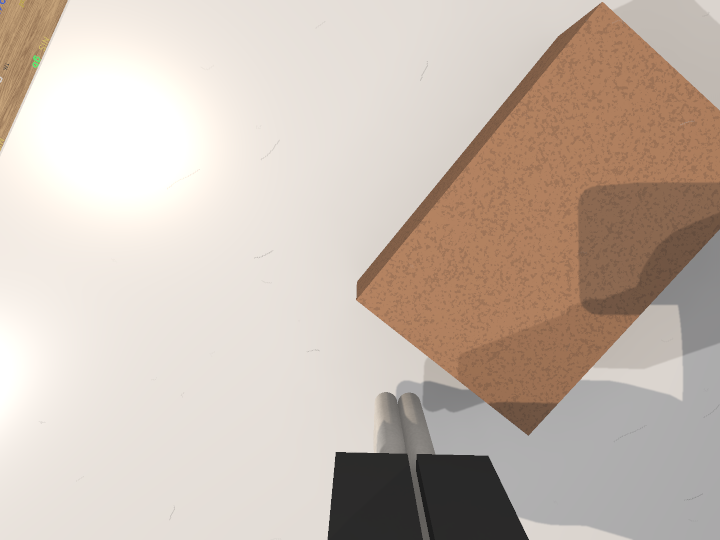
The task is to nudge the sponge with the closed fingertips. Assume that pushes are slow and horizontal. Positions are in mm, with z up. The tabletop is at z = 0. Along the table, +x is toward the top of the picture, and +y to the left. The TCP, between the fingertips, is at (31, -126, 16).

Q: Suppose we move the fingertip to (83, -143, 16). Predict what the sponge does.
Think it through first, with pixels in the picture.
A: The push goes from (396, 422) to (452, 269).
In the picture, it goes mostly up.
The center of mass is at (543, 230).
The push's line passes left of the center of mass.
Pushing up, left of the center of mass, turns it clockwise.
Answer: It slides, and turns clockwise by about 15° (seen from above).
